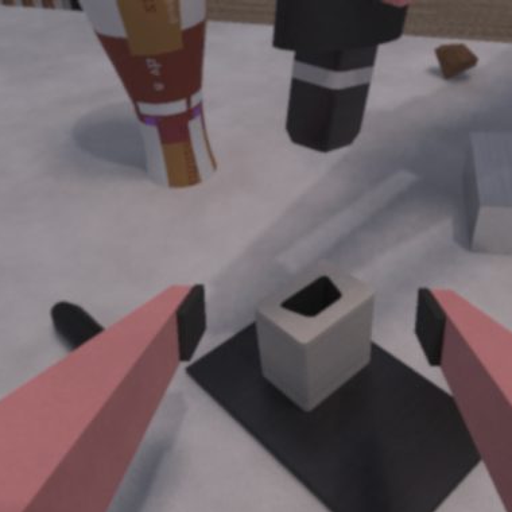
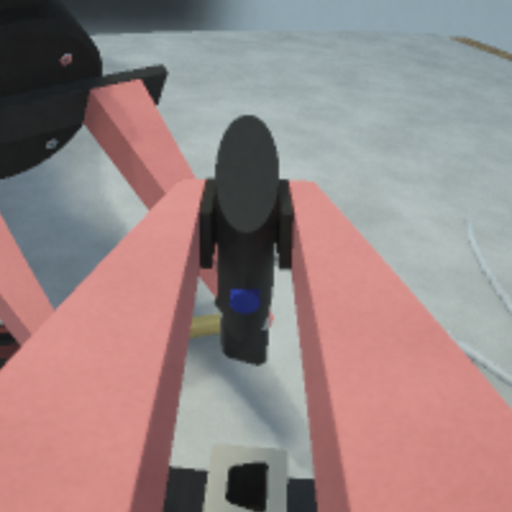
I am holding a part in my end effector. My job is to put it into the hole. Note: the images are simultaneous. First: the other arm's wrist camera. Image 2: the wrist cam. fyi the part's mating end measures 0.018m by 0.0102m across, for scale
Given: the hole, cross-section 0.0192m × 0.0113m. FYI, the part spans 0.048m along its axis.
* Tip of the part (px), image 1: [325, 141]
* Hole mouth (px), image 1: [314, 298]
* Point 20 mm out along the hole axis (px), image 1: [313, 244]
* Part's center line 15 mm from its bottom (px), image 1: [337, 72]
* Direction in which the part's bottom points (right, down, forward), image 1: [-0.13, 0.76, 0.63]
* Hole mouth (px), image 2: [247, 485]
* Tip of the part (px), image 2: [244, 340]
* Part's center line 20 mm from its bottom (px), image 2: [245, 277]
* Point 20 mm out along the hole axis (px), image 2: [253, 437]
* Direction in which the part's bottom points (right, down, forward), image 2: [0.00, 0.79, 0.61]
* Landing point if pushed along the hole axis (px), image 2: [229, 483]
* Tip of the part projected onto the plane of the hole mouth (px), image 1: [326, 305]
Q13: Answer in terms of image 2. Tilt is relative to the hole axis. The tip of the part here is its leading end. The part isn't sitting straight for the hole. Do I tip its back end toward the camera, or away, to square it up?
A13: Away
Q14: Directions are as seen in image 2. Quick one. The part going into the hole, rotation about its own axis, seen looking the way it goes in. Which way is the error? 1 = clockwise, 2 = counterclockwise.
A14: 2
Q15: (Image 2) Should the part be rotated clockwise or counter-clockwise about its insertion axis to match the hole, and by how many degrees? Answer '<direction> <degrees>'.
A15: clockwise 3
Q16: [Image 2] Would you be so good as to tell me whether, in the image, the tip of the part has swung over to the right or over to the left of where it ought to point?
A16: It has swung 3° over to the right.
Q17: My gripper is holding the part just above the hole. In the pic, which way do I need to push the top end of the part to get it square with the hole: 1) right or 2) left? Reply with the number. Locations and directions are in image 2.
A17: 1
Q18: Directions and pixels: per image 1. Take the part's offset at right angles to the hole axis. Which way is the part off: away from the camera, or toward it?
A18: toward
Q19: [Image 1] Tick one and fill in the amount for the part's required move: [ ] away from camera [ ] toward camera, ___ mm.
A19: Away from camera, 3 mm
